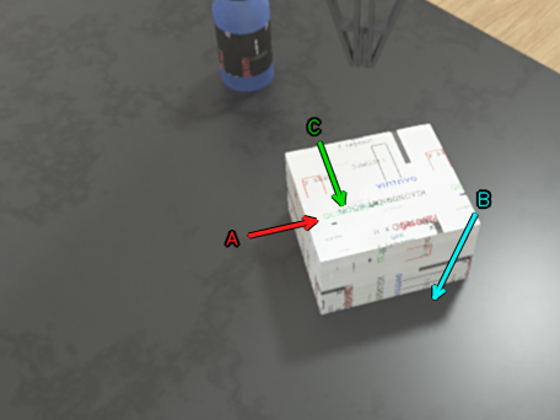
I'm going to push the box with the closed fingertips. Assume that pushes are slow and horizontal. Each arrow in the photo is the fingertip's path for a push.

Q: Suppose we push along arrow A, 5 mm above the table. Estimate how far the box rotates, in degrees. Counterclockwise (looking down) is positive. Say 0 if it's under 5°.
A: -15

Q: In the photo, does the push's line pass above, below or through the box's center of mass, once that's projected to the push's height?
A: Above it

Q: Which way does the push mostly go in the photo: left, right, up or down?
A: right
